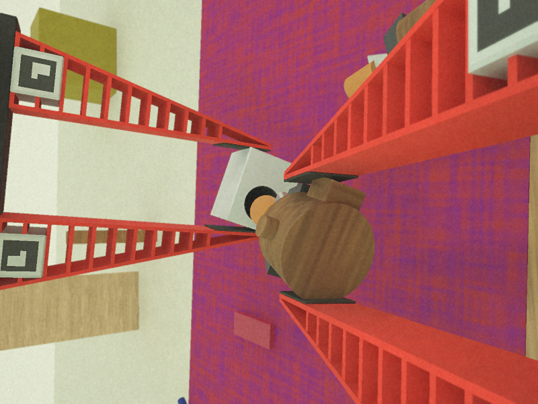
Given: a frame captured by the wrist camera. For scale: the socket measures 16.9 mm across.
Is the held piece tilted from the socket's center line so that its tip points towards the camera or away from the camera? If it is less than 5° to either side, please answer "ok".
ok

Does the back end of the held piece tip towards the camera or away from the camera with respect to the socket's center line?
Away

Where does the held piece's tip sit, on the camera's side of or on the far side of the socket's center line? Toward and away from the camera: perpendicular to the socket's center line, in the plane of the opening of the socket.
Camera's side

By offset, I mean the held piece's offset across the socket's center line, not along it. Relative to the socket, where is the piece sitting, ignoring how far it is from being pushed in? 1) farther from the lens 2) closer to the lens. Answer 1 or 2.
2
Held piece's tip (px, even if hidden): (264, 210)
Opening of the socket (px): (262, 204)
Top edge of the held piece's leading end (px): (267, 195)
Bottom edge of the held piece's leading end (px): (262, 225)
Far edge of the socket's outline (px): (278, 206)
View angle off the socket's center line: 17°
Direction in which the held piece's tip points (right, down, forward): [-0.33, -0.19, 0.93]
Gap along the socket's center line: 11.6 mm
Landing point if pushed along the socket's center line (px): (257, 209)
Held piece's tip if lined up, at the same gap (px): (269, 205)
